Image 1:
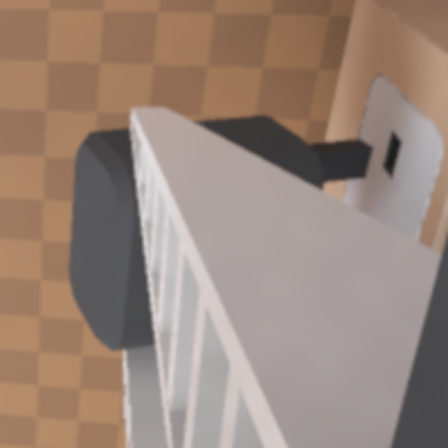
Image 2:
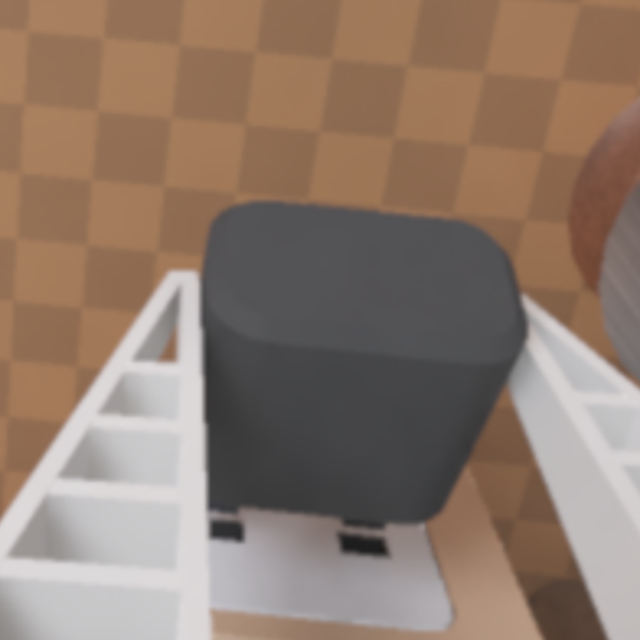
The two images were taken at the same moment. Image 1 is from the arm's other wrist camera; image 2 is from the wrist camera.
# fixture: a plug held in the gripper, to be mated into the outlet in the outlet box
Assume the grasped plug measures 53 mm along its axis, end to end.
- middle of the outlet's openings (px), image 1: (377, 207)
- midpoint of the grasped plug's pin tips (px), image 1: (351, 210)
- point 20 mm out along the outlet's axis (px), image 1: (269, 201)
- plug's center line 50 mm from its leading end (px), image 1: (106, 241)
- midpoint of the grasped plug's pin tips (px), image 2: (288, 511)
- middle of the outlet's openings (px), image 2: (291, 537)
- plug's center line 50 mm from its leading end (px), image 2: (361, 282)
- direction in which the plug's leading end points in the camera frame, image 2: [-0.06, 0.72, 0.69]
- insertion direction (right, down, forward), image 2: [-0.09, 0.91, 0.40]
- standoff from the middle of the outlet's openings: 0.44 cm
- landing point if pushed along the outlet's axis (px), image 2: (284, 534)
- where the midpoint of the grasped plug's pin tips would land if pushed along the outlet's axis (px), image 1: (375, 211)
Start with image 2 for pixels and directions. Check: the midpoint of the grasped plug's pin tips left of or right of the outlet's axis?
left
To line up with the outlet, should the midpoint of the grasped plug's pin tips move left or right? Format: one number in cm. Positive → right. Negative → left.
+0.11
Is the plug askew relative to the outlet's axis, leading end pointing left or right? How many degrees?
left, 4°
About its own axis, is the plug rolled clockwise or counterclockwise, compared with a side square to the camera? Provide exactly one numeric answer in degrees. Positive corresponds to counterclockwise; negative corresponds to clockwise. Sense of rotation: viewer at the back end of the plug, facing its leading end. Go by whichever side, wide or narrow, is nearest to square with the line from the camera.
+16
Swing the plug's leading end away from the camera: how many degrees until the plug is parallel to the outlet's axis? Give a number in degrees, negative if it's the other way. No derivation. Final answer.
-20
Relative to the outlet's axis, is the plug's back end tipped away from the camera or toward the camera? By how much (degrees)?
toward, 20°
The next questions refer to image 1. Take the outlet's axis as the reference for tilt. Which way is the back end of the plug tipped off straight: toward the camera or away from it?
The back end is tipped toward the camera.
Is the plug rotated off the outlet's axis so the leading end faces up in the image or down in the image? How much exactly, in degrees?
up, 9°
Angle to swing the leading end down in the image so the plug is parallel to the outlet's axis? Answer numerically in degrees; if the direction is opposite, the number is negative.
+9
